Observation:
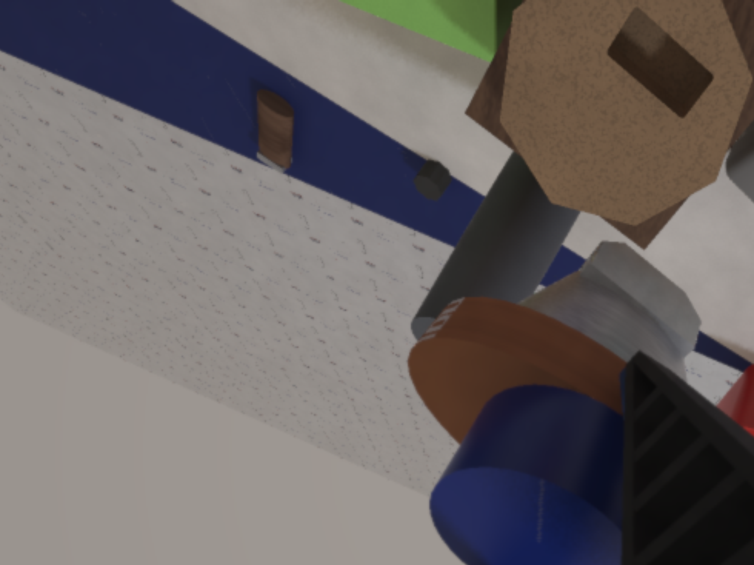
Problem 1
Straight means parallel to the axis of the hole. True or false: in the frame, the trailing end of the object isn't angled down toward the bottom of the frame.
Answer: False

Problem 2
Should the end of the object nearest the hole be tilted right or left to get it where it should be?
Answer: left

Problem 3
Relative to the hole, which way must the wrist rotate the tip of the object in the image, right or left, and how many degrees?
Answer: Left, 8 degrees

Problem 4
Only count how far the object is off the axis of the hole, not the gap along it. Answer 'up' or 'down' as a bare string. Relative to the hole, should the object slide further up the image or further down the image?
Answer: up
